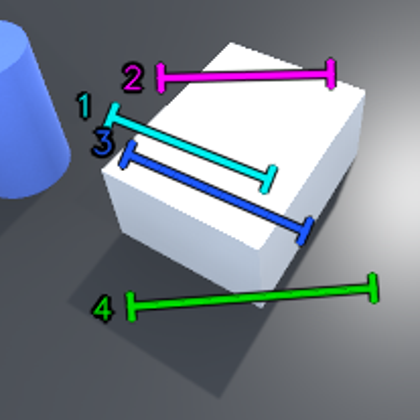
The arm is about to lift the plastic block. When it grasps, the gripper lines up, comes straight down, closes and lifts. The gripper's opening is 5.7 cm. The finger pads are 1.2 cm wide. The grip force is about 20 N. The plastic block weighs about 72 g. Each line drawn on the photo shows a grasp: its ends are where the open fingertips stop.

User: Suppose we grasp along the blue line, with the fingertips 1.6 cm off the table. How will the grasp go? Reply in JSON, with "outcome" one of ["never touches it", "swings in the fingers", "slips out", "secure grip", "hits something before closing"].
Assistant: {"outcome": "secure grip"}
